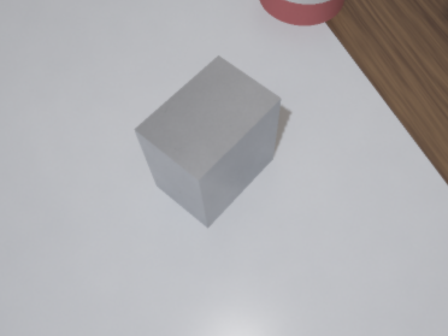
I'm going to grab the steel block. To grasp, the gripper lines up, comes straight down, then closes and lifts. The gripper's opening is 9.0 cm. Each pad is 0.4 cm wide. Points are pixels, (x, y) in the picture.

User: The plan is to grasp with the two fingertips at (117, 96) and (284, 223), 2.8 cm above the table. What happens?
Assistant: It's held firmly, and lifts cleanly.
